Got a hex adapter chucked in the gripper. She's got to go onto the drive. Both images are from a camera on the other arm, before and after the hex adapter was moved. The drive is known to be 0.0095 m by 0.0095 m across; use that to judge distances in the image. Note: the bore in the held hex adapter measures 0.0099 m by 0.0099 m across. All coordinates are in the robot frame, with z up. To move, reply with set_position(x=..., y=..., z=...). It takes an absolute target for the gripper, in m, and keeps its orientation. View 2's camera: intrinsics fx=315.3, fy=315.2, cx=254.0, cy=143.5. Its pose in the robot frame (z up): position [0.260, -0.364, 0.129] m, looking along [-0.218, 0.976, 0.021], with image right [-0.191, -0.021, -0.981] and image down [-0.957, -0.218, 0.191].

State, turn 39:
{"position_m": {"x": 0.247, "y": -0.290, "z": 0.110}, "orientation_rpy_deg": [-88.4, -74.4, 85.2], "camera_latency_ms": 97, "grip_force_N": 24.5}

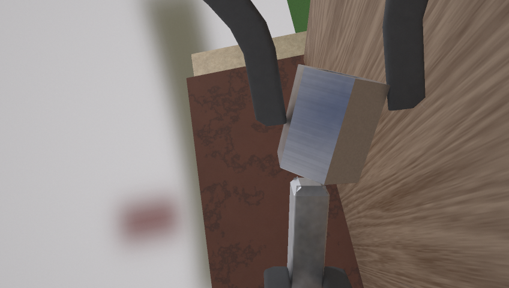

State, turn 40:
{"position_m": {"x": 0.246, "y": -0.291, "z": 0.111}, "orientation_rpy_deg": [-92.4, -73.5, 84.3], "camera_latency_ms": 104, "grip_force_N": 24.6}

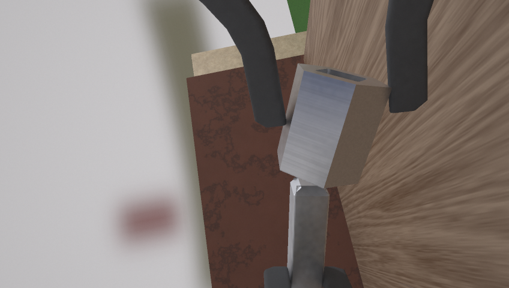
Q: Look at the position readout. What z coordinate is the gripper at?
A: 0.111
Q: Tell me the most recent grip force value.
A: 24.6 N
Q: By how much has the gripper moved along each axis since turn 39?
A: {"x": -0.001, "y": -0.001, "z": 0.001}
